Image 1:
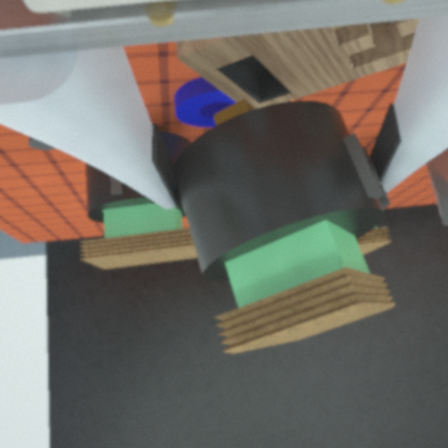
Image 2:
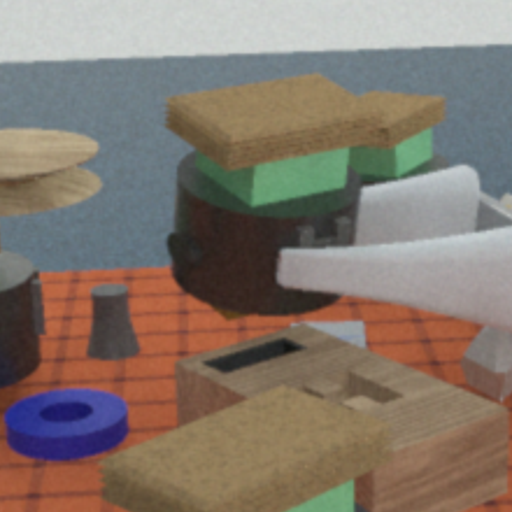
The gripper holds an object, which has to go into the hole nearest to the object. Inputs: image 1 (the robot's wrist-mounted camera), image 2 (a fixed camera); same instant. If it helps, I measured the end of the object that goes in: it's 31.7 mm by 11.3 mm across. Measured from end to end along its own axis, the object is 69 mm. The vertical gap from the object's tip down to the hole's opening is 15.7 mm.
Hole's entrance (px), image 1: [256, 81]
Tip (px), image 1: [248, 122]
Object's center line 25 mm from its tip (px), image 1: [272, 188]
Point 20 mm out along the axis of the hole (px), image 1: [264, 135]
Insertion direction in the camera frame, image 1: [-0.12, -0.95, 0.27]
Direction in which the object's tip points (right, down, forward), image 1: [-0.29, -0.89, 0.35]
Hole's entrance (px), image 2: [255, 355]
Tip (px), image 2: [257, 303]
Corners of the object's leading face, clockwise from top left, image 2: [209, 306], [286, 287], [305, 301], [227, 321]
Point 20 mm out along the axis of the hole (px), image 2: [252, 296]
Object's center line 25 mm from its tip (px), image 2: [264, 234]
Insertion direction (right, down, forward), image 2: [0.02, 0.94, 0.35]
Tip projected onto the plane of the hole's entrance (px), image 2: [259, 349]
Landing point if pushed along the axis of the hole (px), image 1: [242, 80]

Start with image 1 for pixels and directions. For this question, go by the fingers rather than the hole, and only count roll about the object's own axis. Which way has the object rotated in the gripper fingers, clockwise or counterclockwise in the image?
Counterclockwise

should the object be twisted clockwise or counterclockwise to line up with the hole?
counterclockwise

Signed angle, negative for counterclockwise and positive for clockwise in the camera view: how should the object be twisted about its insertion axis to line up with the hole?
-2°

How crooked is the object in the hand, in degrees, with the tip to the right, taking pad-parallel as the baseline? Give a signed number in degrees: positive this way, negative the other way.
-14

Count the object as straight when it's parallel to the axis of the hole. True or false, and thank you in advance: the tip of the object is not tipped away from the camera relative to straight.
False

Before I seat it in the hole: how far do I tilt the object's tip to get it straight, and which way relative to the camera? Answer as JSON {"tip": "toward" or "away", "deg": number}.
{"tip": "toward", "deg": 4}

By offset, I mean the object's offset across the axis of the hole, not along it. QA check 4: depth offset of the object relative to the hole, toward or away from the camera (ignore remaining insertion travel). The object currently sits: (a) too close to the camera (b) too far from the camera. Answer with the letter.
a

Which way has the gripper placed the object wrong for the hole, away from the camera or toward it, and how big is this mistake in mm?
Toward the camera, 2.8 mm.

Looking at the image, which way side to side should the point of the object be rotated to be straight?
Right
